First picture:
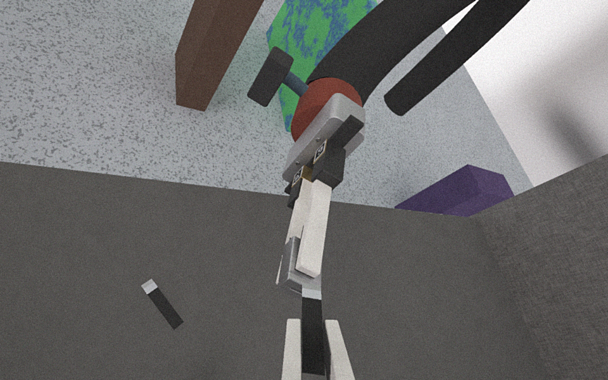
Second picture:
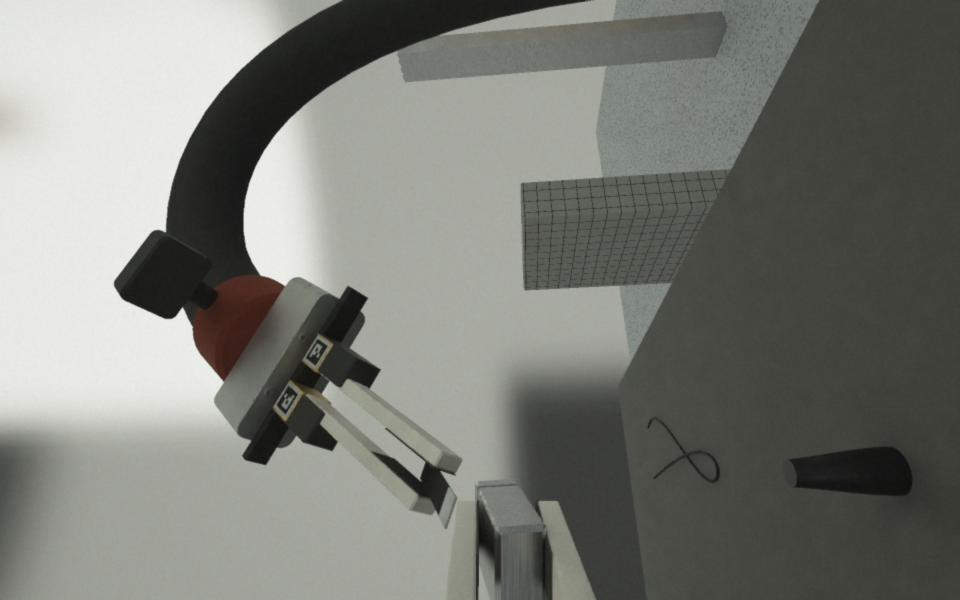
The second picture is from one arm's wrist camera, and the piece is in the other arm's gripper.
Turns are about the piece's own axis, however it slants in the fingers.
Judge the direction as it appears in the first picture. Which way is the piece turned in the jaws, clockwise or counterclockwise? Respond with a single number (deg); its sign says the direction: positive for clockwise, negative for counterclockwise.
11
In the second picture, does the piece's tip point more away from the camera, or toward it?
toward
